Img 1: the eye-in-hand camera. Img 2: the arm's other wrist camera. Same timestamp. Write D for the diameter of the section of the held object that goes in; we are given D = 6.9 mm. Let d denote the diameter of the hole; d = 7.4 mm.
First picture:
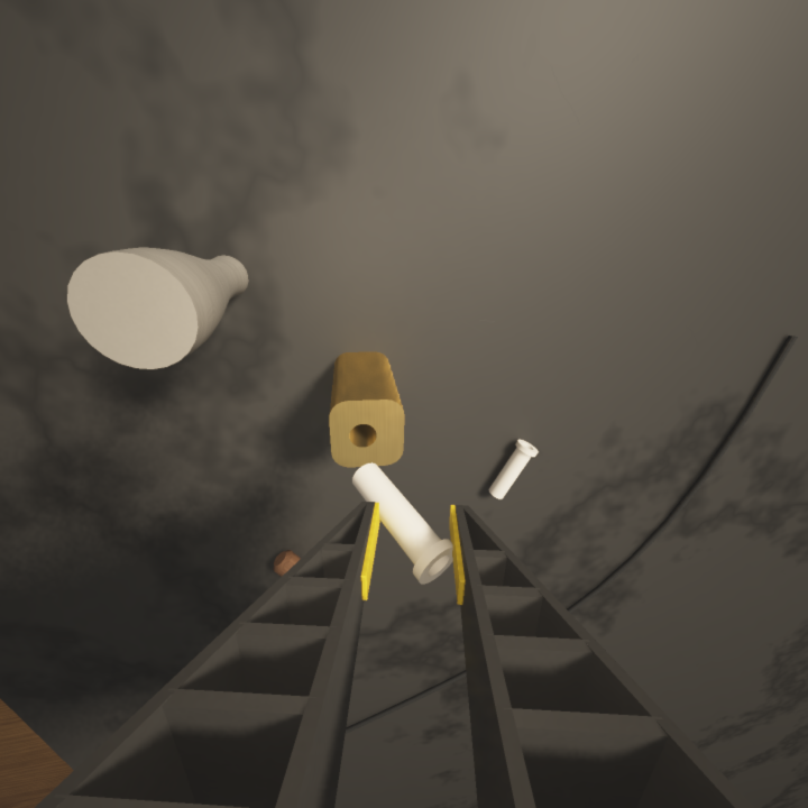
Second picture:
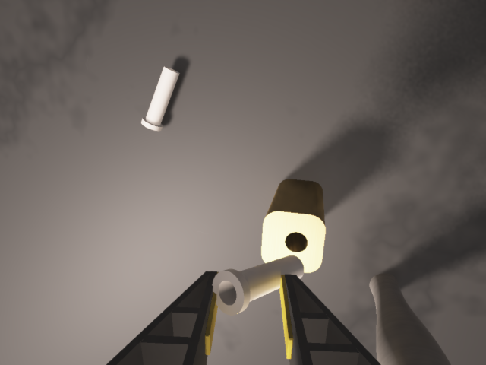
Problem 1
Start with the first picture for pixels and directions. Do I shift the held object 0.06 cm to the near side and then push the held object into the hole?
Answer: Not yet. Tilt the held object's rear end 28.1° left and 13.8° to the near side, pivoting on its tip. Then make that move, and push it straight in.

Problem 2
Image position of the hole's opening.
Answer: (363, 435)

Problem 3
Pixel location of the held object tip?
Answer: (365, 475)

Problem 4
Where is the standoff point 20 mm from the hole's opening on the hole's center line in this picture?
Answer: (366, 481)

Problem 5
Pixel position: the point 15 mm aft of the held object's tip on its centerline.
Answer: (403, 521)

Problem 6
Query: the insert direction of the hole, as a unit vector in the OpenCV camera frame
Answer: [-0.14, -0.43, 0.89]

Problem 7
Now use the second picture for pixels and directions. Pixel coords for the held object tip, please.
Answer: (293, 267)

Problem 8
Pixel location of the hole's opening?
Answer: (296, 242)

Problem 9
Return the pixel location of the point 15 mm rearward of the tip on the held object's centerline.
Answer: (260, 280)

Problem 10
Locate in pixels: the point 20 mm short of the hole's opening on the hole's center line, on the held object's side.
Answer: (291, 275)

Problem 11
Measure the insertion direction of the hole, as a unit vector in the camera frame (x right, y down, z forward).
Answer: [0.22, -0.28, 0.93]

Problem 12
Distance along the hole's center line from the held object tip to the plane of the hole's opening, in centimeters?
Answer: 1.69 cm

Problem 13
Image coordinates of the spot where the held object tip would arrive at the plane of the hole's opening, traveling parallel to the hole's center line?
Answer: (296, 240)

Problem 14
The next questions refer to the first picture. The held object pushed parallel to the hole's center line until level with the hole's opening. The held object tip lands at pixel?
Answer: (362, 437)
